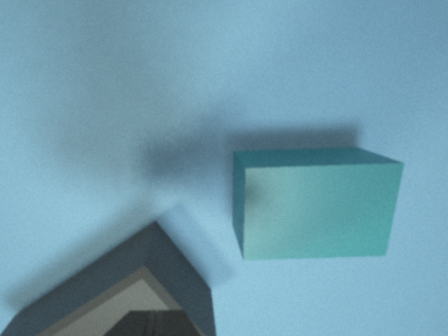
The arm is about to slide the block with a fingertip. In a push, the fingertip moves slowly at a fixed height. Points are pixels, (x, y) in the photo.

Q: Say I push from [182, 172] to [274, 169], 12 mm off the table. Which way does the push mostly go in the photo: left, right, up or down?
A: right

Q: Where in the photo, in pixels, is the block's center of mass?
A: [304, 199]

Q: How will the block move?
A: It slides, and turns clockwise by about 10° (seen from above).
